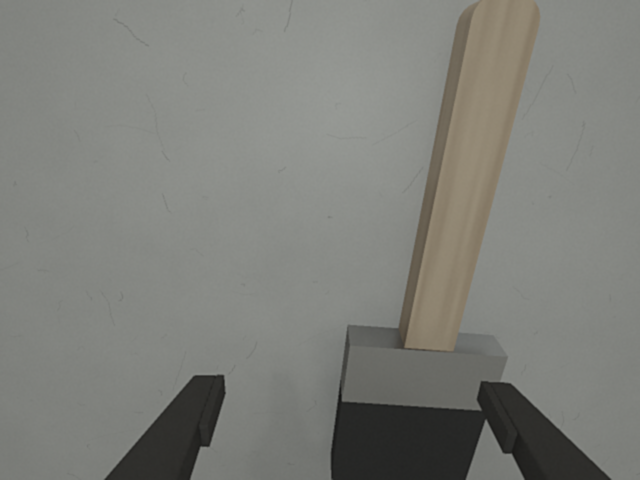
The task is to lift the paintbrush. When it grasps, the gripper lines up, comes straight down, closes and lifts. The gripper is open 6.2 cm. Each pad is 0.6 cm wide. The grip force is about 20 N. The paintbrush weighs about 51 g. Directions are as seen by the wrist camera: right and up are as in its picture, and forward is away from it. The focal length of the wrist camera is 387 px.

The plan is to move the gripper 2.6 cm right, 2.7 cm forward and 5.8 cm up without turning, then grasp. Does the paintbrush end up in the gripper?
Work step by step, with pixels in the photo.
Open fingertips: (329, 165) and (526, 171)
Their height above the table: 0.6 cm
Way in: clear.
The fingers overlap it by 0.6 cm from their tips.
Width at the pads: 1.8 cm
Once gripped, the pads press on it head-on.
Weight: about 51 g
Center of mass: (423, 345), 6.7 cm horizontally from the middle of where it's gripped
The pads can hold that.
Answer: Yes.

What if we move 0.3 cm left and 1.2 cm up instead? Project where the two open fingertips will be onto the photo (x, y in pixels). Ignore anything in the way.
(214, 333) and (467, 339)

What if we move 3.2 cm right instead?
(357, 383) and (608, 389)

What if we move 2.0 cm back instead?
(199, 423) and (521, 430)
